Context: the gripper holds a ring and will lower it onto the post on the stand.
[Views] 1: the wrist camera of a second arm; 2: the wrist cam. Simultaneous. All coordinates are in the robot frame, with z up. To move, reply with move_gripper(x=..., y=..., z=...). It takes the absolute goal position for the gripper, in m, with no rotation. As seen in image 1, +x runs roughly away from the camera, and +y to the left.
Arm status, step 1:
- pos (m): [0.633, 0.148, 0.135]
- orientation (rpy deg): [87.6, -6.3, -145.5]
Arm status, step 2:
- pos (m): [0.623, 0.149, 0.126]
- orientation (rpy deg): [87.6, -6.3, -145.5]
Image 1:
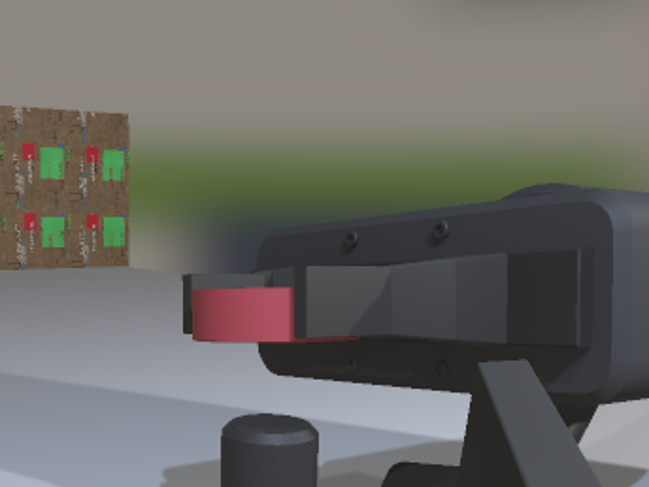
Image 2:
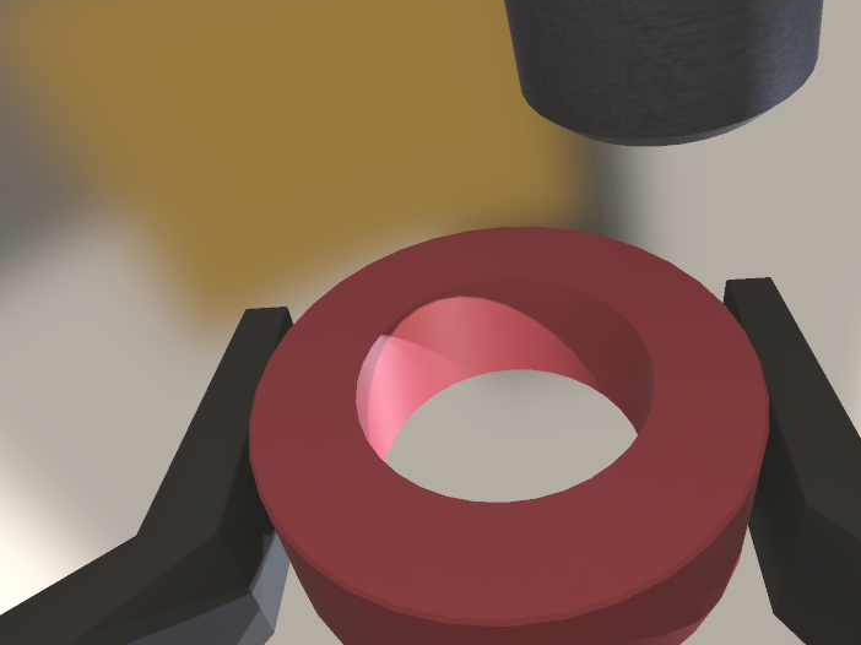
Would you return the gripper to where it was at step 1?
move_gripper(x=0.633, y=0.148, z=0.135)
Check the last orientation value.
[87.6, -6.3, -145.5]
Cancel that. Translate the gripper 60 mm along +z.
move_gripper(x=0.623, y=0.149, z=0.186)
